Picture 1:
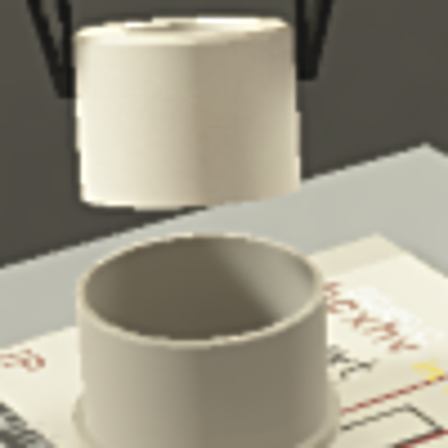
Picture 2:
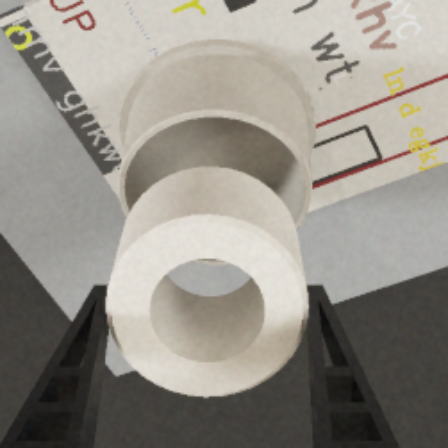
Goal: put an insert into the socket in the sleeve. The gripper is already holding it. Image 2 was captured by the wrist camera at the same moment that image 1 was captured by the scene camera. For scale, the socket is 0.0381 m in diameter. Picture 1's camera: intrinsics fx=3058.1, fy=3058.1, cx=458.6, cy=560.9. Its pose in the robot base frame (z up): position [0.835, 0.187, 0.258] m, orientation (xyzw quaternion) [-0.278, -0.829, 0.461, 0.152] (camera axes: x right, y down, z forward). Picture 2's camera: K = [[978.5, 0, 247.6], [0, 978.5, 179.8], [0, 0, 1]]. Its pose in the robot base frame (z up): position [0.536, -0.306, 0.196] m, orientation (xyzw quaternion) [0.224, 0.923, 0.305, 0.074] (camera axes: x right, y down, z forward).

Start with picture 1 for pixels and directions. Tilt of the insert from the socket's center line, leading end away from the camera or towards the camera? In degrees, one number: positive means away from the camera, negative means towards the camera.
-17

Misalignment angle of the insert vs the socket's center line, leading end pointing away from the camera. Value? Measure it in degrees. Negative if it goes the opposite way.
-17
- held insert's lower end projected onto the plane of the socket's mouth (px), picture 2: (212, 196)
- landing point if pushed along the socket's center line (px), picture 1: (197, 289)
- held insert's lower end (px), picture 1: (192, 191)
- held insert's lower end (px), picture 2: (210, 250)

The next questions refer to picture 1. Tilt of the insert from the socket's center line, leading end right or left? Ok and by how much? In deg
0 deg
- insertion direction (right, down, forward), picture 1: [0.00, 0.85, 0.53]
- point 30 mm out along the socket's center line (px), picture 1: (191, 116)
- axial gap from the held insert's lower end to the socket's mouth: 17.5 mm
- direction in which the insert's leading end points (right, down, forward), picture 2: [-0.02, -0.33, 0.94]
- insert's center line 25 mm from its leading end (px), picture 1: (182, 34)
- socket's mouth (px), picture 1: (200, 286)
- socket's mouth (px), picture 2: (215, 193)

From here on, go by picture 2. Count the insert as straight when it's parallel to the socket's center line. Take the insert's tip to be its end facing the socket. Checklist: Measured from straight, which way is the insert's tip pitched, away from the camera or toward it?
The tip is pitched 17° away from the camera.

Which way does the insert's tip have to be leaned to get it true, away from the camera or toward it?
Toward
